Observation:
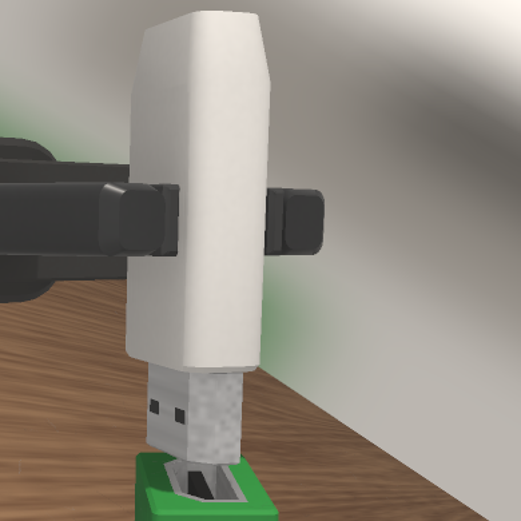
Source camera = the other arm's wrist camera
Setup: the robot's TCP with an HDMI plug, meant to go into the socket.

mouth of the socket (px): [201, 478]
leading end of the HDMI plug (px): [186, 452]
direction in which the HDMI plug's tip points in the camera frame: [-0.01, 0.99, 0.16]
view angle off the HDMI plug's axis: 79°
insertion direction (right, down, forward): [0.00, 0.97, 0.23]
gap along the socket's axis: 0.23 cm
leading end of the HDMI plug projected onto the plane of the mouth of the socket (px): [186, 475]
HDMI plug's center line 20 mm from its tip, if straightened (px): [192, 250]

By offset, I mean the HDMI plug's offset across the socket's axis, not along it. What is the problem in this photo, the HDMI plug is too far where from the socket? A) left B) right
A

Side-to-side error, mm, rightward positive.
-1.6 mm

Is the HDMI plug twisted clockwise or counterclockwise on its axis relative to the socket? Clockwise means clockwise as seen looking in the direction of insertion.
counterclockwise

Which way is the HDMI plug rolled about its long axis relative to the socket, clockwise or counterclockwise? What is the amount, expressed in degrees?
18° counterclockwise

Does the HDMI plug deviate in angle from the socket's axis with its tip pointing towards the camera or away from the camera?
towards

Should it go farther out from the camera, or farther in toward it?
Farther in toward the camera, 0.8 mm.

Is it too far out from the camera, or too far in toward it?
Too far out from the camera, 0.8 mm.
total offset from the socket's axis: 0.17 cm
